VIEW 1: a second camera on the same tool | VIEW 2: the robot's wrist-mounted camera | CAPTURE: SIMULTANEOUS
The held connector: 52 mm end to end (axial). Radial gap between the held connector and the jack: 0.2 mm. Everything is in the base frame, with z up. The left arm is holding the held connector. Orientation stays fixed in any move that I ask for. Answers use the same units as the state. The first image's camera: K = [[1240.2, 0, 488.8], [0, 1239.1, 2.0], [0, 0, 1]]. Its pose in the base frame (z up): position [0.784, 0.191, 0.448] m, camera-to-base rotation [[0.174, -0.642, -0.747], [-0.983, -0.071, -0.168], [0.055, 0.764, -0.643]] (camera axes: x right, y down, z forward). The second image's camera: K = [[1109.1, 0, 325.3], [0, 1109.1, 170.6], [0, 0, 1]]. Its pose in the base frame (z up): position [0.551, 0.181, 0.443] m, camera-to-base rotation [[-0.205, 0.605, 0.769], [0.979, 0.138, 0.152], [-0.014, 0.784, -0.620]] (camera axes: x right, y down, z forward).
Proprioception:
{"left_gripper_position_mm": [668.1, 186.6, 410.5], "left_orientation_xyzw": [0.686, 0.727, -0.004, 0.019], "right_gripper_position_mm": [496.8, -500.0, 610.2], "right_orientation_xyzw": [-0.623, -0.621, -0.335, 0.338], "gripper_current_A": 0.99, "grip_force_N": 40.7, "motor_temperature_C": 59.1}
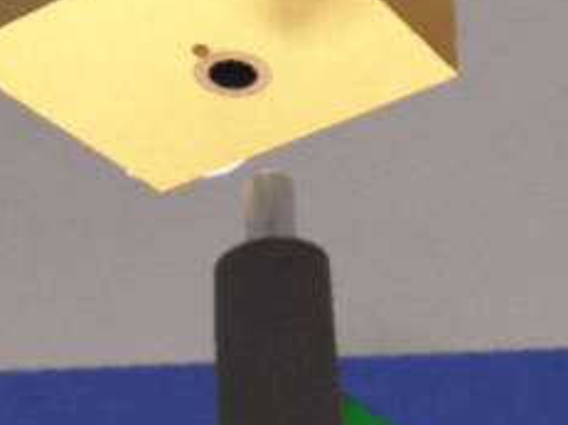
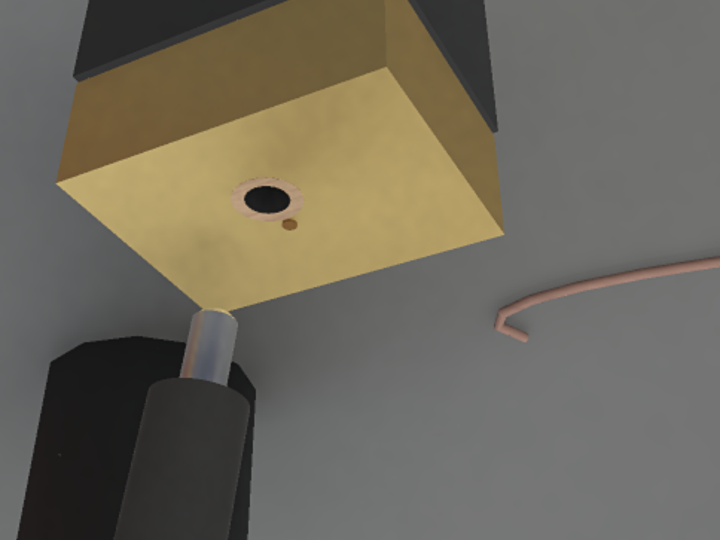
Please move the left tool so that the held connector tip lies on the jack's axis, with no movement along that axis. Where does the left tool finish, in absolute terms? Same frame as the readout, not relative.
[665.4, 191.5, 410.5]
